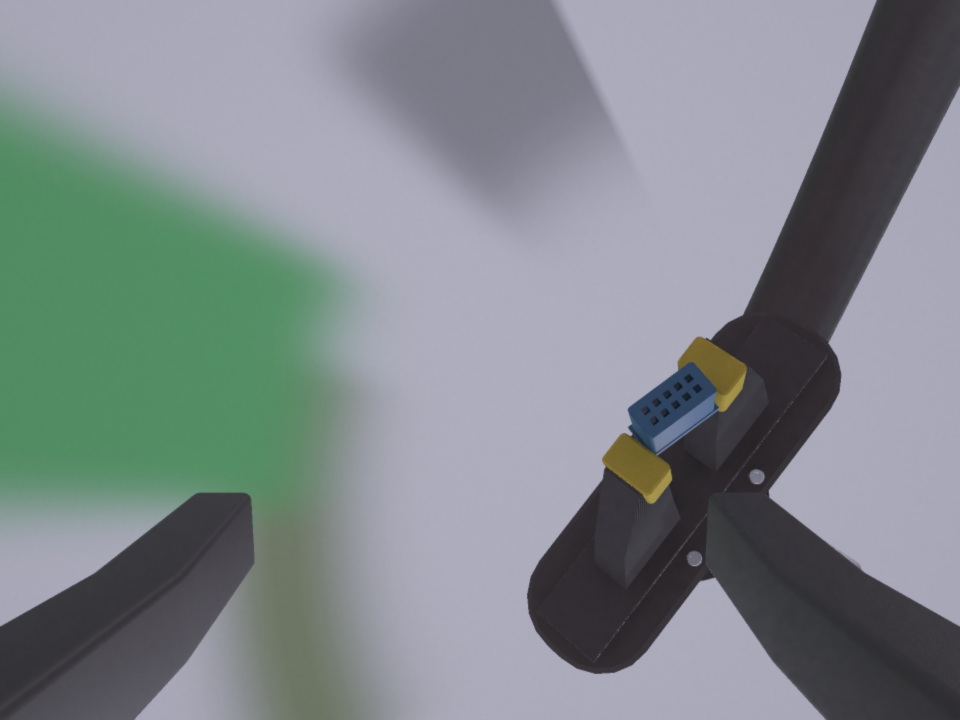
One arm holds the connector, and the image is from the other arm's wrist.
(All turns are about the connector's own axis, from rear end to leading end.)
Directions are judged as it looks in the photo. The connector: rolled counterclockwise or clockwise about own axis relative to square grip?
Clockwise
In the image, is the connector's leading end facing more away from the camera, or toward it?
Toward
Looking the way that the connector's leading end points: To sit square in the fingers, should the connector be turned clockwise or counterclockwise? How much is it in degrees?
Clockwise, 15°
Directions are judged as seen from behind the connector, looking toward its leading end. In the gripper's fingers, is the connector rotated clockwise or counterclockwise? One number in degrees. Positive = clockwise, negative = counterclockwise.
-15
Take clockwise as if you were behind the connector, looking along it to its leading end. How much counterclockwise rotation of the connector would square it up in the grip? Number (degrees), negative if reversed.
-15
